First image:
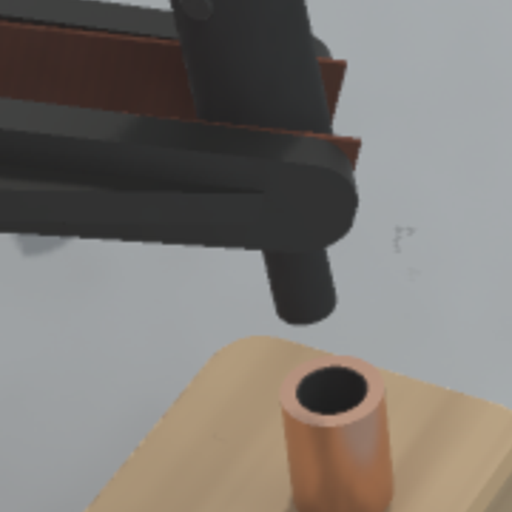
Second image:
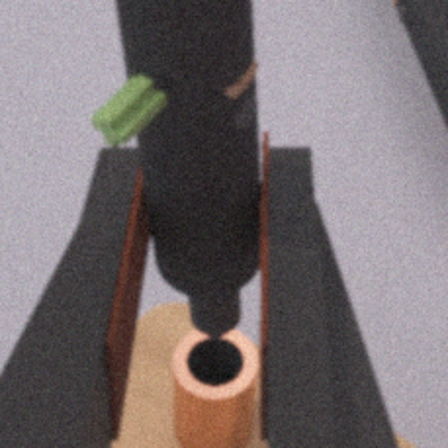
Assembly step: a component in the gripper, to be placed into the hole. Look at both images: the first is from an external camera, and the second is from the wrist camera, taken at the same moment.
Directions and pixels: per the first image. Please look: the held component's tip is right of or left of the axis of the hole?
left
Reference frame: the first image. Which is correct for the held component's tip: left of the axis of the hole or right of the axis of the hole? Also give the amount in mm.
left, 1 mm
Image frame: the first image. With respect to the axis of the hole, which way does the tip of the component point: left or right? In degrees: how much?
right, 5 degrees
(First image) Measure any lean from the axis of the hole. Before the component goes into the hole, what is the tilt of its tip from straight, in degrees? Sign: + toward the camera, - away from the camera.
+4°
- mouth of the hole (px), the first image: (332, 390)
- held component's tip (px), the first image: (306, 306)
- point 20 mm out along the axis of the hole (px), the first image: (312, 219)
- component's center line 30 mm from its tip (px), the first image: (243, 25)
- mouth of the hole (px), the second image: (215, 361)
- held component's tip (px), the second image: (216, 314)
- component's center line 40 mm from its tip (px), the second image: (189, 50)
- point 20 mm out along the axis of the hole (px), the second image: (218, 243)
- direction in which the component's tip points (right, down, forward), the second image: [0.02, 0.72, 0.69]
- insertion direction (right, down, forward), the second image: [-0.04, 0.78, 0.63]
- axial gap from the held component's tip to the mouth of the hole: 10 mm
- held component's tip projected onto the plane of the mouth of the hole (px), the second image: (214, 372)
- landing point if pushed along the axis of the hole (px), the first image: (316, 392)
